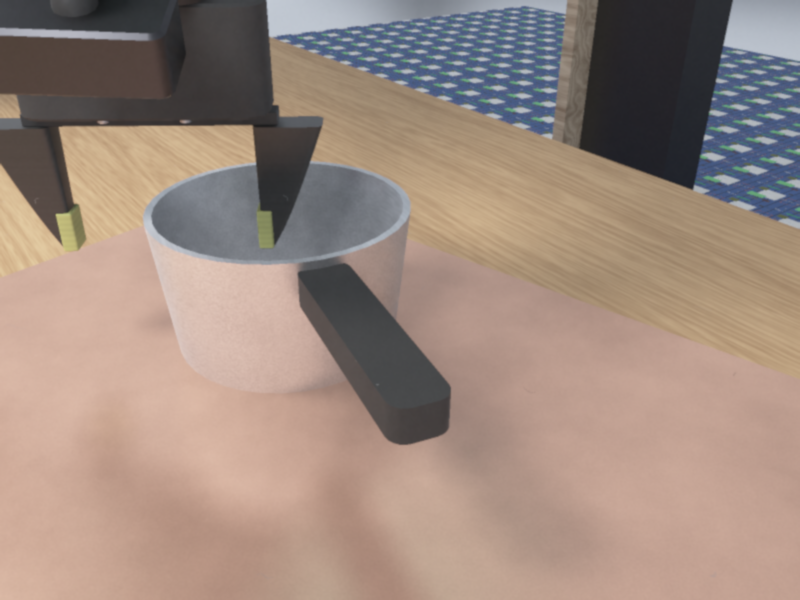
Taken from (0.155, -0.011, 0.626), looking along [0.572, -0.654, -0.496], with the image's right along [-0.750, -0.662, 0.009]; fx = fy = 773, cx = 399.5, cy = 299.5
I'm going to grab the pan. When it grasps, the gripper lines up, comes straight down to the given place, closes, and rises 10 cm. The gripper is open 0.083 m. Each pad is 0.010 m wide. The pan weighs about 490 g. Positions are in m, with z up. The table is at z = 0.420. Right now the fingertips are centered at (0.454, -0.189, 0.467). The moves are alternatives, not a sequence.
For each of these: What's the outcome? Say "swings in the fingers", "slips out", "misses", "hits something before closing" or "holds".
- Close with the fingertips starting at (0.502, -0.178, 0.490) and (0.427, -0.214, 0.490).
misses
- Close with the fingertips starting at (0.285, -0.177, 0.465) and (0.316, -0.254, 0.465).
hits something before closing
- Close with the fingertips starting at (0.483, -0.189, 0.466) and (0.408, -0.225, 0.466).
holds
